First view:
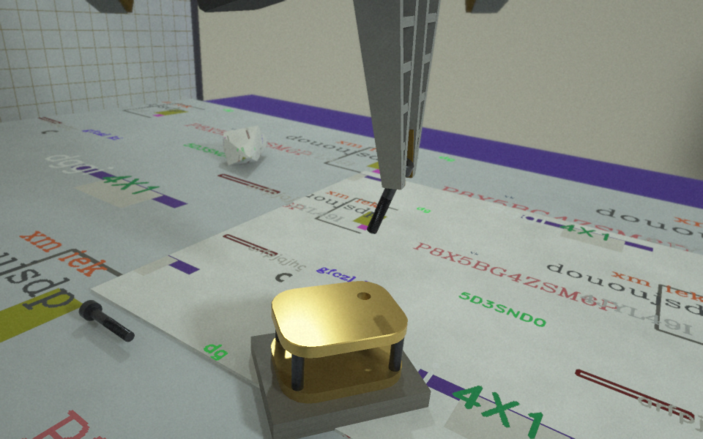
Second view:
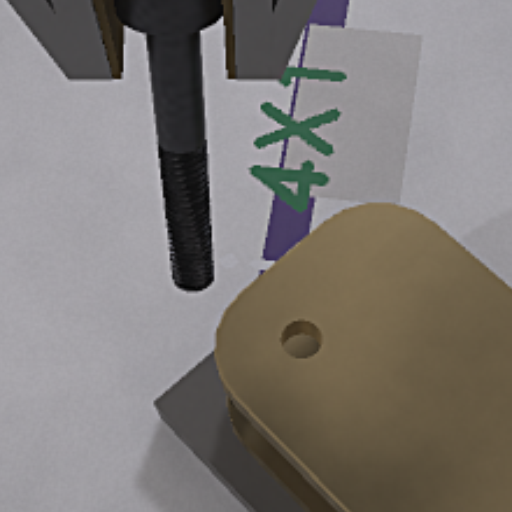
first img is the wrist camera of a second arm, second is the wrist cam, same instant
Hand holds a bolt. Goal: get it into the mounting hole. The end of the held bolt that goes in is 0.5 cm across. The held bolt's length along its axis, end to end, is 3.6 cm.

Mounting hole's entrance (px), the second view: (301, 339)
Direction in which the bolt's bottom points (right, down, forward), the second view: [0.00, 0.58, 0.81]
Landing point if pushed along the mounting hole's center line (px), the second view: (215, 362)
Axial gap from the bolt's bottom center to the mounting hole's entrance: 25.3 mm
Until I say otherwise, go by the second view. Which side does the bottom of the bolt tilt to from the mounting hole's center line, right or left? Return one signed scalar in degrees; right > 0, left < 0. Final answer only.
-5
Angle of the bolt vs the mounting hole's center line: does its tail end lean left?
No
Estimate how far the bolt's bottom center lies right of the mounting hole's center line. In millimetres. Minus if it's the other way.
-12.9
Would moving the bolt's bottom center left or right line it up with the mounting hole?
Right
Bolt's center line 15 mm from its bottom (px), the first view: (384, 203)
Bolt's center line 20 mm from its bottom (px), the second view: (180, 125)
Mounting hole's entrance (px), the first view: (364, 296)
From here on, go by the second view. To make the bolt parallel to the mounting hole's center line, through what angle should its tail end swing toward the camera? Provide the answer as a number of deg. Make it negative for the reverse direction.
18
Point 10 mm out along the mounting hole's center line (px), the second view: (301, 308)
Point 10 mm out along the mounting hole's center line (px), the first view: (365, 276)
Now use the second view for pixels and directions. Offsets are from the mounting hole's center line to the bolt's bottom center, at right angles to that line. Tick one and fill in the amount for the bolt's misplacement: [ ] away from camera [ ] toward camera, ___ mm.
Toward camera, 1.9 mm
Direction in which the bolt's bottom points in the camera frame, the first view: [-0.32, 0.78, 0.53]
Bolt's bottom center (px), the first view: (371, 230)
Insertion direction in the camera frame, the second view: [0.05, 0.30, 0.95]
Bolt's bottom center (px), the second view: (193, 278)
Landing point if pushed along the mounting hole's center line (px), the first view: (367, 280)
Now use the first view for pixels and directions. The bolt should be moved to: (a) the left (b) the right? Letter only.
a
